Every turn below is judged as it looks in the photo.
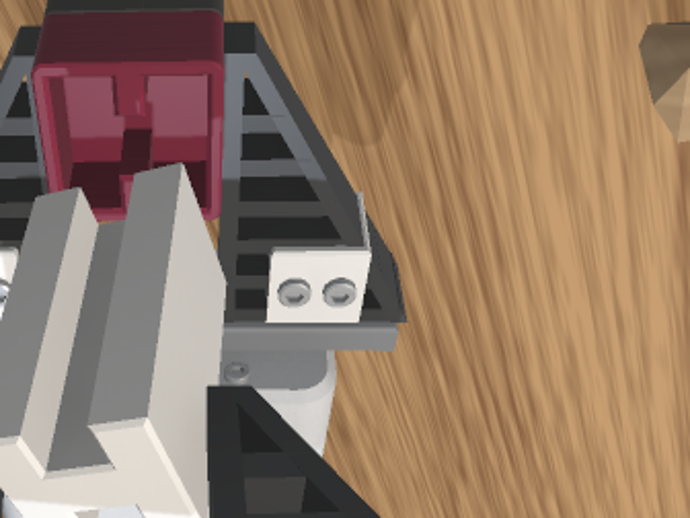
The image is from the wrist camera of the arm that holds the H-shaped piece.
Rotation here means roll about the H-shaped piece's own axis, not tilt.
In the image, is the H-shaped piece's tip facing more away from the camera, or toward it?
away
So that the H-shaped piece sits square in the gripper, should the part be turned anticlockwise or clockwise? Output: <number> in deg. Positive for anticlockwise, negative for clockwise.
-17
